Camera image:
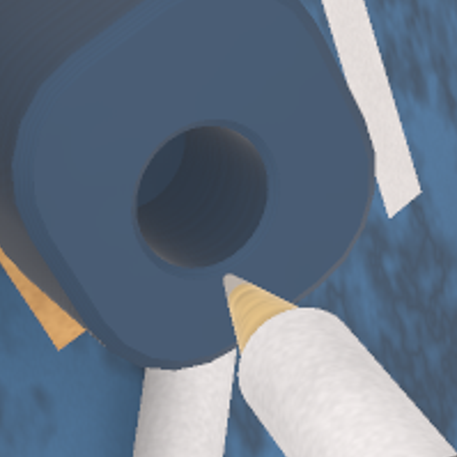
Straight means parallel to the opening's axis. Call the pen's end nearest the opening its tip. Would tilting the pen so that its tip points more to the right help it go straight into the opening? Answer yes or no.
no
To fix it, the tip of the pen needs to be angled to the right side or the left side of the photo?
It needs to be angled to the left side.
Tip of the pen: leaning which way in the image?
Right
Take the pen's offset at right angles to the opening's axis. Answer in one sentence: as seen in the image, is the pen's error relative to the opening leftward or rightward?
Its error is leftward.
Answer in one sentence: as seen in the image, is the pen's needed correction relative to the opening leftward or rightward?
Its needed correction is rightward.
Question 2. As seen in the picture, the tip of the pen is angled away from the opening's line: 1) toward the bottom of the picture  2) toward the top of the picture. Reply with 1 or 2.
2
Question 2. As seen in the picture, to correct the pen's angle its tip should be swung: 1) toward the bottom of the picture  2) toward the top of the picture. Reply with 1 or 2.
1
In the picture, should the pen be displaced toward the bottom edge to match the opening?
No
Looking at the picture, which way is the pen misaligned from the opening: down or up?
Down
